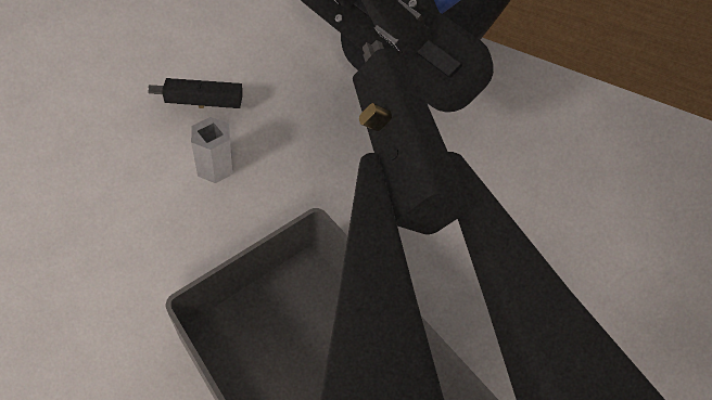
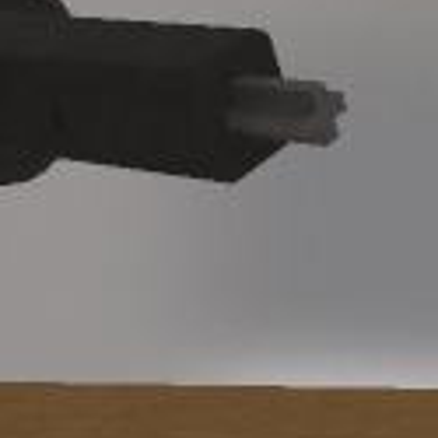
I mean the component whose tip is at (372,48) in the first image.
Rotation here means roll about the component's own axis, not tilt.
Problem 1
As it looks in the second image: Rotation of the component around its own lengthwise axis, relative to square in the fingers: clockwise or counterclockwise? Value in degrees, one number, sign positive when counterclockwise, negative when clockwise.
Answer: 29.8

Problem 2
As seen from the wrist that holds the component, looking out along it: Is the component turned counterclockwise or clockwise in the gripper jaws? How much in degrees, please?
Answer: 29.8° clockwise
